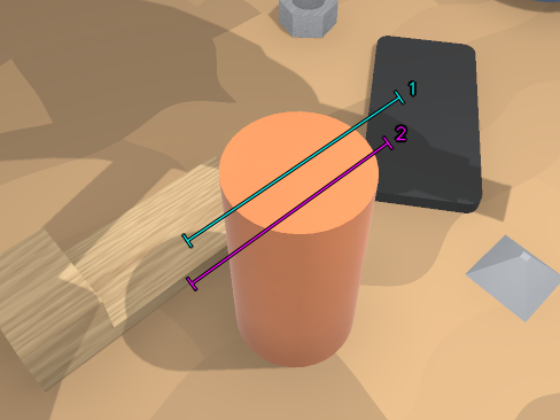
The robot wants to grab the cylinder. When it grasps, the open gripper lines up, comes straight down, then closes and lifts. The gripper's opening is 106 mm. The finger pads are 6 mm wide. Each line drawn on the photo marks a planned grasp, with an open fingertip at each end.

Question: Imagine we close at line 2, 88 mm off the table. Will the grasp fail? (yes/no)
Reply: no
